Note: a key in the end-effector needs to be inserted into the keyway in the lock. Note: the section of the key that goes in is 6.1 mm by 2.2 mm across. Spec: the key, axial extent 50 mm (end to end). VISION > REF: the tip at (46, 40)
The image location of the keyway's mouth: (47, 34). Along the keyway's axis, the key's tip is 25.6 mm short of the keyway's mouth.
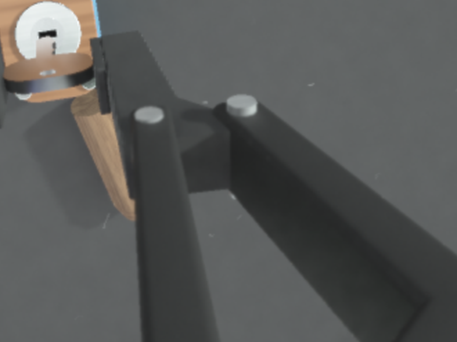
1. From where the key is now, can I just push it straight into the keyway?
Not yet. Tilt the key's back end 3 deg to the left and 7 deg toward the top of the picture, pivoting on its tip. Move the key 0.7 mm to the left. Then guide it straight in.
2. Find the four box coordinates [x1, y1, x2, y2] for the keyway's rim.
[37, 29, 57, 39]
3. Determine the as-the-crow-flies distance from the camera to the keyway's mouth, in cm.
20.4 cm
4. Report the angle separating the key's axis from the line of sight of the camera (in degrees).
12
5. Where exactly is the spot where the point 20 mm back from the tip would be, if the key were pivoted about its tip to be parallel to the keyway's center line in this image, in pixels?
(43, 46)
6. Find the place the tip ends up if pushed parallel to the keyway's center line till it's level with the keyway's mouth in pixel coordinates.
(49, 34)
